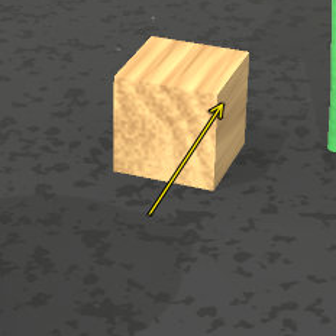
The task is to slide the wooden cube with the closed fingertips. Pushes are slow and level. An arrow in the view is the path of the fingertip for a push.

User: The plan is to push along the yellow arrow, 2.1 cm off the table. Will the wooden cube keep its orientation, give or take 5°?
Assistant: No.
